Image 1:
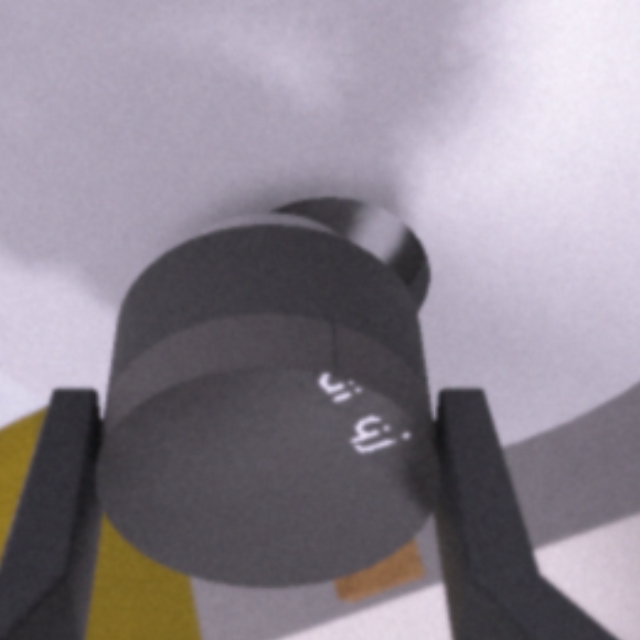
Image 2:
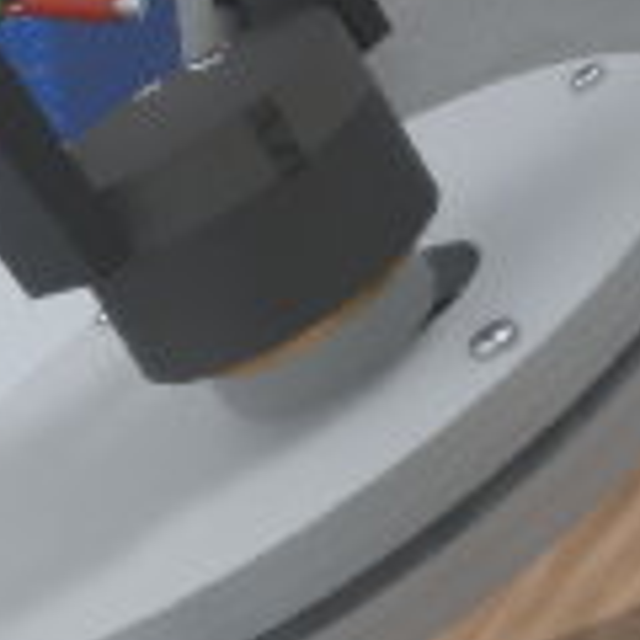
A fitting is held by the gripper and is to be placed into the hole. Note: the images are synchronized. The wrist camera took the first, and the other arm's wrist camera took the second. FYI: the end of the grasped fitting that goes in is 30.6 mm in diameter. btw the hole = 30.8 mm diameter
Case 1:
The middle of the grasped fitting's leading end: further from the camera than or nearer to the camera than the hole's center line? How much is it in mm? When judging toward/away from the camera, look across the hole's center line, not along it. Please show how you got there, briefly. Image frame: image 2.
Image 2: leading end at (333,346), hole at (377,313)
Image 1: leading end at (268,290), hole at (325,281)
Let g be the gap along the axis, d the offset away from image 2's camera, and s the offset to the right in image 2
s ≈ -6.8 mm
In image 2 it looks -0.3 mm out along the axis: 0.95 g + 0.3 d = -0.3
In image 1 it looks 0.7 mm out along the axis: 0.64 g - 0.61 d + 0.47 s = 0.7
Solving: g = 1.3 mm, d = -5.0 mm
Answer: nearer, 5.0 mm
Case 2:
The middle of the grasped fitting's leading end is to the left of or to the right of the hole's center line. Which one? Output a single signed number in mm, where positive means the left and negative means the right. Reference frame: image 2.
6.8
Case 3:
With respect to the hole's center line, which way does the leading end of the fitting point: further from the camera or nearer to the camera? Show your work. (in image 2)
If it were straight, the fitting would be seen about 72° from end-on
It's seen about 71° from end-on
Its rear end leans 72 - 71 = 1° nearer to the camera, so its leading end points further from the camera
Answer: further
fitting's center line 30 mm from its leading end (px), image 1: (268,448)
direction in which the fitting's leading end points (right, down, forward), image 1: [0.00, -0.63, 0.77]
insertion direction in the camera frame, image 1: [0.00, -0.60, 0.80]
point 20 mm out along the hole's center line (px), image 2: (295,183)
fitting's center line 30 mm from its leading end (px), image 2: (211,144)
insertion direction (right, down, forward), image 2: [0.51, 0.85, 0.11]
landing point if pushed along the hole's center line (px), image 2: (338,355)
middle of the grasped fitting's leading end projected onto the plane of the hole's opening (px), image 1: (268,284)
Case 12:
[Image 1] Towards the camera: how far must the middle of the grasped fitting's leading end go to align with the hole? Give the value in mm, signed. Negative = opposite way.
0.2
